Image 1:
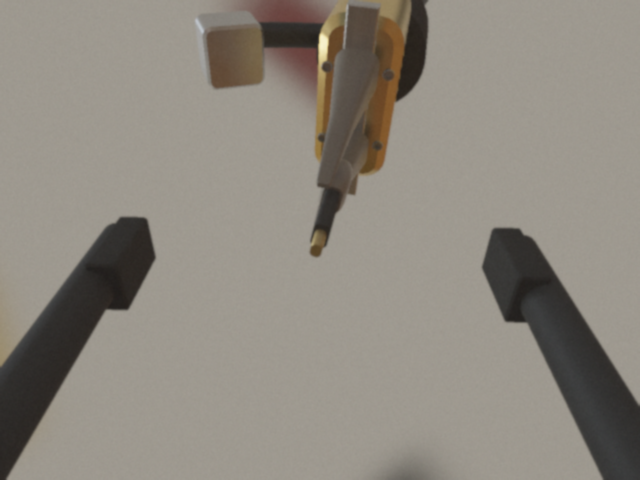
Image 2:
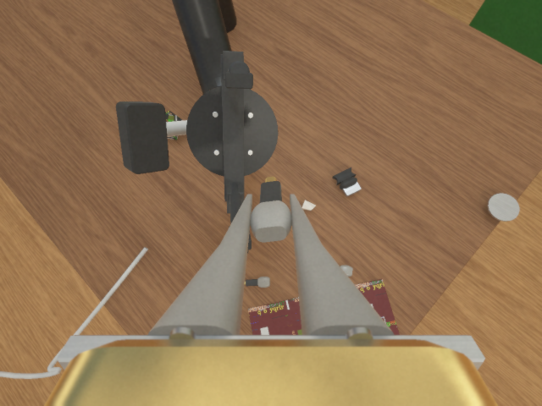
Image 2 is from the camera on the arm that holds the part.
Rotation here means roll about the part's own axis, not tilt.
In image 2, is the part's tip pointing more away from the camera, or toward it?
away
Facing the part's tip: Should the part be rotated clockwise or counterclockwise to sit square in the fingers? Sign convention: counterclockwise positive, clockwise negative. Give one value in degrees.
8
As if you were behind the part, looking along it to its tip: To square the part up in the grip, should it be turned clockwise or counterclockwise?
clockwise
